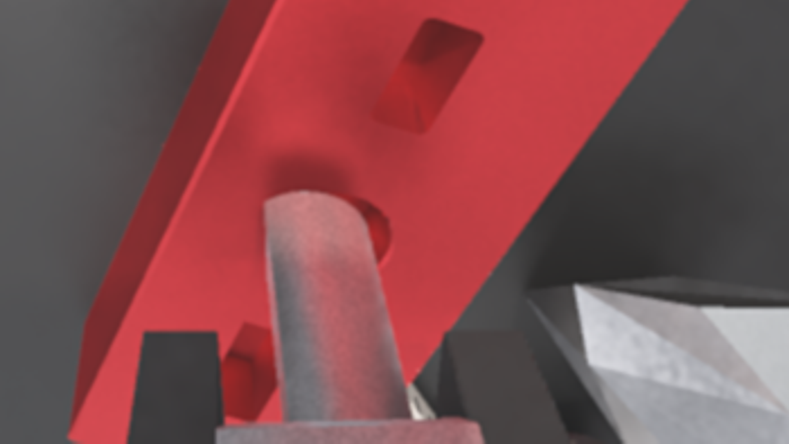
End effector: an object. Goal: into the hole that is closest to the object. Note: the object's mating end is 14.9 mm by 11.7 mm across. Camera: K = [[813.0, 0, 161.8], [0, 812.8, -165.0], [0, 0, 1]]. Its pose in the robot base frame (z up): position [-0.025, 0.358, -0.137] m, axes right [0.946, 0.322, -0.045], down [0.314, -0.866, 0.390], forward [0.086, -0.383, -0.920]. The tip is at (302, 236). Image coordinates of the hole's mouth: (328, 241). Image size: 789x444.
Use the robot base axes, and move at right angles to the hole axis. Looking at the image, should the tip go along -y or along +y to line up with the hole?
-y

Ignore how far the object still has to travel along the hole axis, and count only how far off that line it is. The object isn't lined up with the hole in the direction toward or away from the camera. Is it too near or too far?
Too near

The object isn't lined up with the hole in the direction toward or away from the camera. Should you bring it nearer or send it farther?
Farther

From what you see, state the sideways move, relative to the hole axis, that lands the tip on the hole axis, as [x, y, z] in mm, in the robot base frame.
[4.8, -2.5, 0.0]

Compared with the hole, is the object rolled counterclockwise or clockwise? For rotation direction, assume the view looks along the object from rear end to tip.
counterclockwise

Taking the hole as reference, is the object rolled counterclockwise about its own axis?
yes

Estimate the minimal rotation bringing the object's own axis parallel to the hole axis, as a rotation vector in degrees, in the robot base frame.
[0, -1, 0]

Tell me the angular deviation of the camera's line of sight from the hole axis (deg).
50

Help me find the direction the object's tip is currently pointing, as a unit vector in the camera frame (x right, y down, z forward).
[0.02, -0.40, 0.92]

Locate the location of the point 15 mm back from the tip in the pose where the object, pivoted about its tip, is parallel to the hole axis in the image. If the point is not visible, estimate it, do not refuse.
(319, 364)

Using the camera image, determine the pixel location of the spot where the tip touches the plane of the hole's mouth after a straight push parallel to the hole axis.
(299, 216)
